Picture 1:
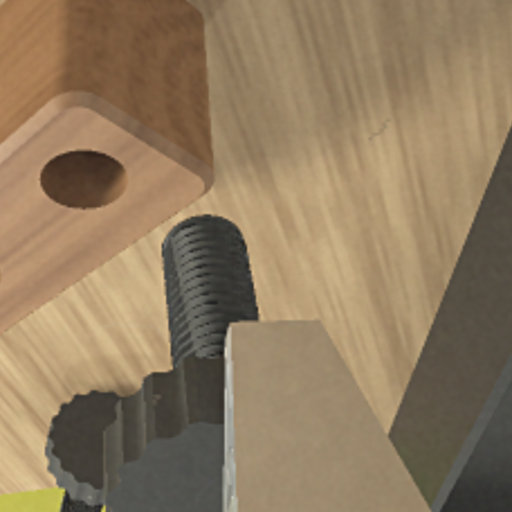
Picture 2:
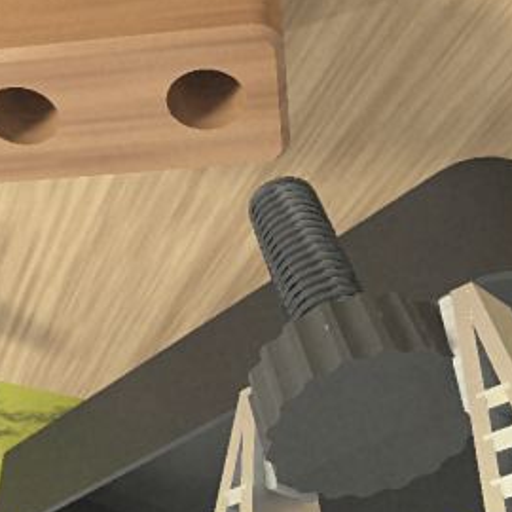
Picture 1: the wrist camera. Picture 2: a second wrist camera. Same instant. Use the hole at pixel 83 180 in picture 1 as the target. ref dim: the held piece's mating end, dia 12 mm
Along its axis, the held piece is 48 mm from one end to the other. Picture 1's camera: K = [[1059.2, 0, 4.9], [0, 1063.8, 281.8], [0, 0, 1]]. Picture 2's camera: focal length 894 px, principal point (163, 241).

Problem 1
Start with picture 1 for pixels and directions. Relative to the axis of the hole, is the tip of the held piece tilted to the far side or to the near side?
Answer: Far side
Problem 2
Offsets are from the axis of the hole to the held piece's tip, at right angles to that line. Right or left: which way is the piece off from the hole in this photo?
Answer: It's off to the right.
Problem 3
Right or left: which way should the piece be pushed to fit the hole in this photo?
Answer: It should be pushed to the left.
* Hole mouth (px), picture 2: (206, 100)
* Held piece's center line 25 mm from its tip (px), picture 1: (219, 366)
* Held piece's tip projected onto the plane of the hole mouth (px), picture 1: (199, 181)
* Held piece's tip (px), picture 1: (203, 246)
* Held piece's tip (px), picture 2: (281, 203)
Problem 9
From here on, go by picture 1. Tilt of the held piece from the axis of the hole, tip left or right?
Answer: Left
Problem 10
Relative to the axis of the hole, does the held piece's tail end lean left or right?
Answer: Right
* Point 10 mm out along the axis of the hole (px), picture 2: (205, 142)
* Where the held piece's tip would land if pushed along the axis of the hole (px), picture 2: (278, 151)
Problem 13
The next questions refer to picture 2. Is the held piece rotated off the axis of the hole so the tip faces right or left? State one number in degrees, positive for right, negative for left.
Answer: -12
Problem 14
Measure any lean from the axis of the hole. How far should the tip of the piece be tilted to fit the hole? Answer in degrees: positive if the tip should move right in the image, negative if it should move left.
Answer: +12°
